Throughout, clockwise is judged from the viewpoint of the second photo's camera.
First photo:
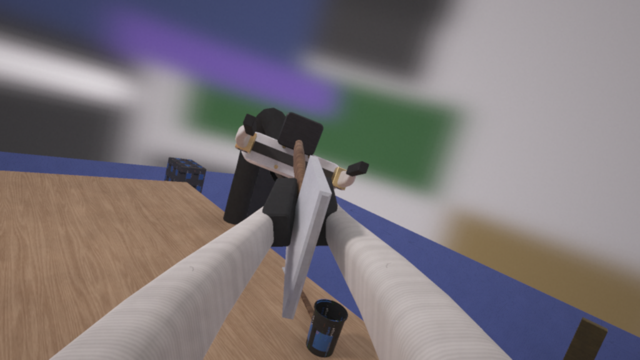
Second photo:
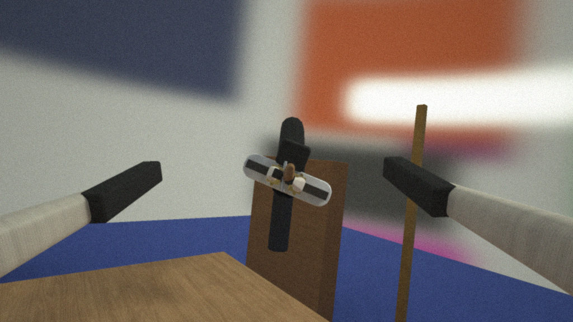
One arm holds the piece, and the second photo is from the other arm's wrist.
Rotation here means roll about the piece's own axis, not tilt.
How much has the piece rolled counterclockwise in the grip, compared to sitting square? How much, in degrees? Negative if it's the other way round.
17
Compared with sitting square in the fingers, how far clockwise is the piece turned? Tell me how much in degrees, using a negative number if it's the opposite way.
-17
